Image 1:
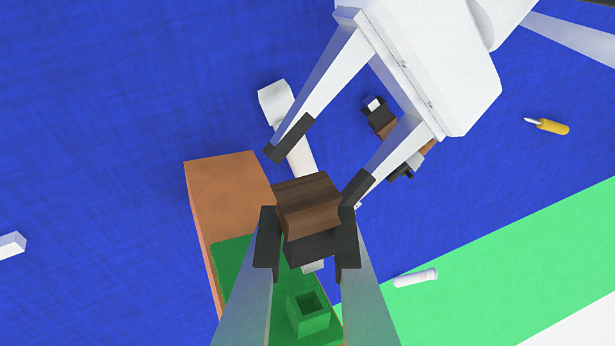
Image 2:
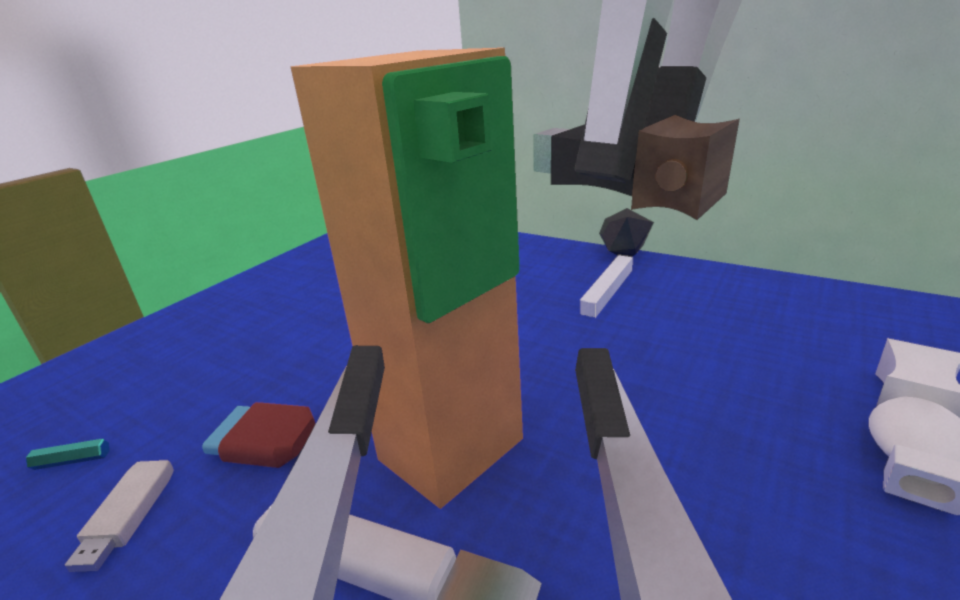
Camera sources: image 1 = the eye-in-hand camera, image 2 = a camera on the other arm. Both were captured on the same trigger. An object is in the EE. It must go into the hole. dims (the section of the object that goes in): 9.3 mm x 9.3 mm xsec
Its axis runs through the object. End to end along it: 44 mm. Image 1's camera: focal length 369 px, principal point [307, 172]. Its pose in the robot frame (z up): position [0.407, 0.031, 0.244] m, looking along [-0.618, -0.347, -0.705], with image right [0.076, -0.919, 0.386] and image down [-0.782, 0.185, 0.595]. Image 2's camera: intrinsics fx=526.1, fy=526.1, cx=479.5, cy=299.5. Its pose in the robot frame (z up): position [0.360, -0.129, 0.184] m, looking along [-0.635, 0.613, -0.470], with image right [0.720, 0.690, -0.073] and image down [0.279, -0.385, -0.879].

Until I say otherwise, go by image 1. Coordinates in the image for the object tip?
[309, 263]

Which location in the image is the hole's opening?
[308, 302]

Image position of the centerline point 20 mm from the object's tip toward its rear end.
[308, 233]

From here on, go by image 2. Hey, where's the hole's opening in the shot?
[471, 127]

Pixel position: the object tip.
[542, 149]

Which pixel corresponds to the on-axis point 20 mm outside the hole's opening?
[525, 133]

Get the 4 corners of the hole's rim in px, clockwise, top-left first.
[456, 111], [482, 105], [485, 143], [459, 150]

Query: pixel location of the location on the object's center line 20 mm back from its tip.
[615, 156]

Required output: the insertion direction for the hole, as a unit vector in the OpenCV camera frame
[-0.72, -0.28, 0.63]

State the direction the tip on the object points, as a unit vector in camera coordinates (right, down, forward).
[-0.80, -0.25, 0.55]

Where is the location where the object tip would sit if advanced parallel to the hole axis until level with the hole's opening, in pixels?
[472, 140]

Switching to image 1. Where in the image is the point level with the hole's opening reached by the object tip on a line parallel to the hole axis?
[305, 296]

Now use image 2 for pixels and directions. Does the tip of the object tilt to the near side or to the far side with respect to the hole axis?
near side

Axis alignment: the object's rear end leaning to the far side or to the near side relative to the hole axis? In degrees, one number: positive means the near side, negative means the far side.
-7

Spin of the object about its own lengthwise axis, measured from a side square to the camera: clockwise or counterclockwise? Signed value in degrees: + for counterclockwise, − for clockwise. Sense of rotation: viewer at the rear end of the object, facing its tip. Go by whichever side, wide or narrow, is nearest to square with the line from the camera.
13

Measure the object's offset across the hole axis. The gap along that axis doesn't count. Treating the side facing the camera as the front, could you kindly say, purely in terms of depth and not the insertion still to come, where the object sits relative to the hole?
Behind it

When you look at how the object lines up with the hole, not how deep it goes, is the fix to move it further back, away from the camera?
No

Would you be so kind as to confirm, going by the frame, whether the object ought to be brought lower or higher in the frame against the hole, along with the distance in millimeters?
Higher, 3 mm

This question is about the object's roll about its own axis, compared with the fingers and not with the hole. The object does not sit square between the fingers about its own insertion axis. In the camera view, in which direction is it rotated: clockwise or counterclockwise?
Counterclockwise

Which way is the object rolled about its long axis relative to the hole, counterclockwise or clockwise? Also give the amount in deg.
2° clockwise

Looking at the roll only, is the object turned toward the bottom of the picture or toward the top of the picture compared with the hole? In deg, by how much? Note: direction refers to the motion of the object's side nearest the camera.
2° up
